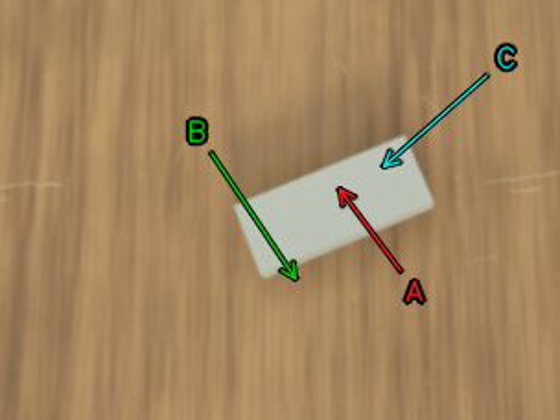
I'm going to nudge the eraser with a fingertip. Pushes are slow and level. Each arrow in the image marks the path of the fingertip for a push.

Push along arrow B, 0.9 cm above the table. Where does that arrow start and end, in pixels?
From (211, 153) to (295, 278)

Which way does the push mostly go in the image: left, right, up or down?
down

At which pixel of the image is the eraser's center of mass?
(335, 206)

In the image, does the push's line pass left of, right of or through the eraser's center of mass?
Left of it

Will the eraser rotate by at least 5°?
Yes.
